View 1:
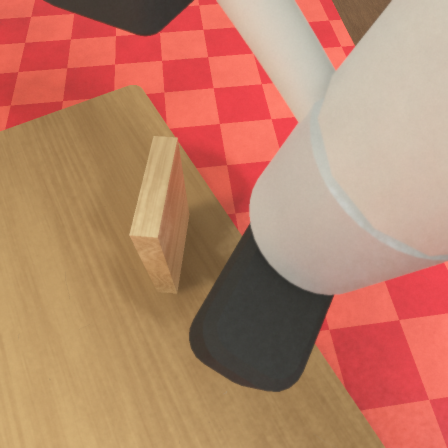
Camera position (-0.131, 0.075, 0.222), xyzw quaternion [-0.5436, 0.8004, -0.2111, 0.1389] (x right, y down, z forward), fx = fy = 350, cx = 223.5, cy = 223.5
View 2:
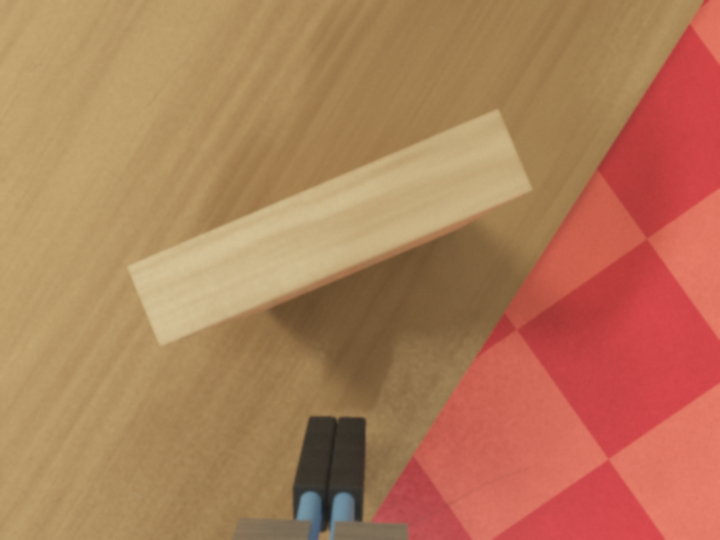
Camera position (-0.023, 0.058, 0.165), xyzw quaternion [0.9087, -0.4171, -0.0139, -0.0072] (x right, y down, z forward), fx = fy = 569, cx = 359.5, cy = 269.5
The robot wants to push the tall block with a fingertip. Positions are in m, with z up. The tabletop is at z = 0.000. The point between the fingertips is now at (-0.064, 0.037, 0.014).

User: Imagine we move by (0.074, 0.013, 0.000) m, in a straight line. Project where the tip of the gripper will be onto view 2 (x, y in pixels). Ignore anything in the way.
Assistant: (481, 192)

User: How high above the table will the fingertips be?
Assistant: 0.014 m

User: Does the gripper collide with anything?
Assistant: Yes.

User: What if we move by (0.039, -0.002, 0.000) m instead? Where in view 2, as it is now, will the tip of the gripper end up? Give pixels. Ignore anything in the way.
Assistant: (437, 328)

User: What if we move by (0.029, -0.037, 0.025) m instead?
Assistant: (542, 481)

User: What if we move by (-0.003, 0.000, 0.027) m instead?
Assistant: (320, 480)

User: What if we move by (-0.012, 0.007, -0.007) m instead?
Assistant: (292, 445)

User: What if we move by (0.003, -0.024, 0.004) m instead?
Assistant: (413, 495)
